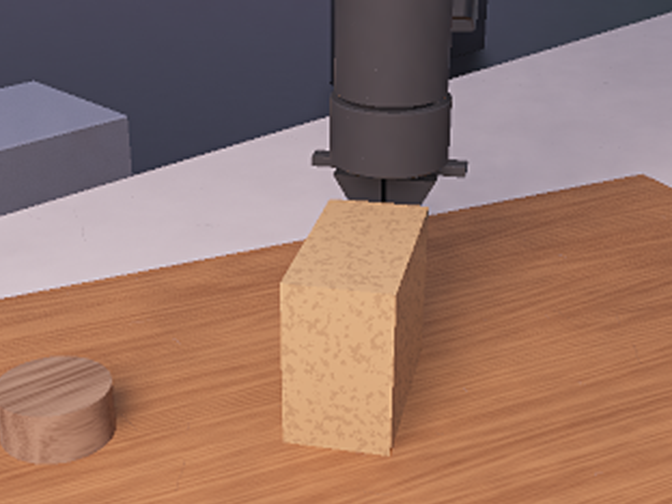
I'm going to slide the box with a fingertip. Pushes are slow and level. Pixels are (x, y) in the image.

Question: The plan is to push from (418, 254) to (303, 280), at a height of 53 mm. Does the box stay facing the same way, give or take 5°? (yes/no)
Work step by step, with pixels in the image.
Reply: In the image, it goes mostly left.
The center of mass is at (358, 320). Projected to the push's height, it's at (358, 305).
The push's line passes above the center of mass.
Pushing left, above the center of mass, turns it counterclockwise.
Answer: no
